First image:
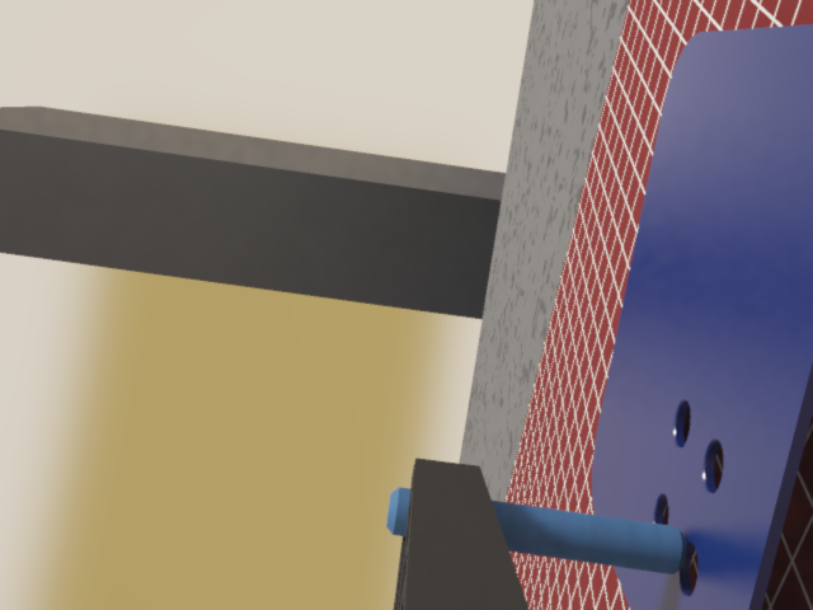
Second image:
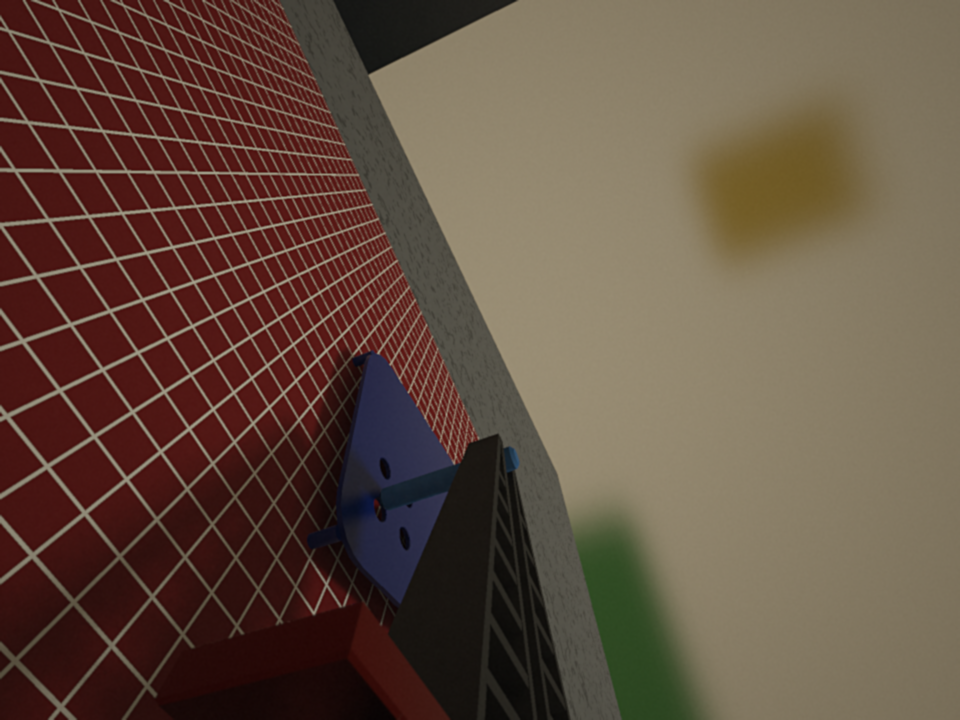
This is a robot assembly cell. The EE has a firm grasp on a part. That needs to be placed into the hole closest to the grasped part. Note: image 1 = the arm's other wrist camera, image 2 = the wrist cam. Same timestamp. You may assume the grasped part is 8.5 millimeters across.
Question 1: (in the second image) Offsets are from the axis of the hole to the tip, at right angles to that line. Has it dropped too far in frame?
No
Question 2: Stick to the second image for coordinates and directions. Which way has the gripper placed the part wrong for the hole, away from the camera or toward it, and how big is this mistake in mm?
Away from the camera, 3.8 mm.
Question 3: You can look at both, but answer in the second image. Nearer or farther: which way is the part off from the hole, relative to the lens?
Farther
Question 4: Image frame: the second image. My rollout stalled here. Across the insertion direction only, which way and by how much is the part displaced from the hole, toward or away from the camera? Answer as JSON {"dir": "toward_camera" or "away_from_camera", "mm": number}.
{"dir": "away_from_camera", "mm": 3.8}
